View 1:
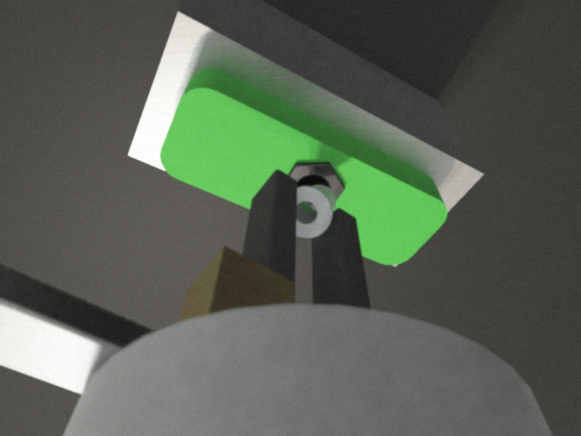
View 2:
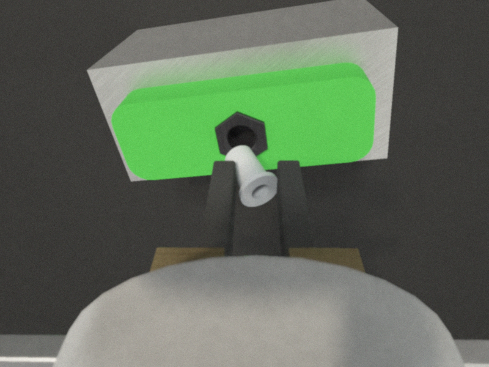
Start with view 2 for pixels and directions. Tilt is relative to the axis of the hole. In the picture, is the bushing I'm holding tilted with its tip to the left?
Yes

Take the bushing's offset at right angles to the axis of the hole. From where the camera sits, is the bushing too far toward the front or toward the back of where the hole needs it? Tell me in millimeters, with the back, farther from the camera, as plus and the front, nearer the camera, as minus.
+2.7 mm

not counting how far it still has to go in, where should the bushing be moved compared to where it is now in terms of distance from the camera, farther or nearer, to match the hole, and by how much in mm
nearer, 2.7 mm

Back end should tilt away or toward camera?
toward

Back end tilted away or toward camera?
away

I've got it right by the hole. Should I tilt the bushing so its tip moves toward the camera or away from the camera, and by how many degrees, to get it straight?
Tip away from the camera, 8°
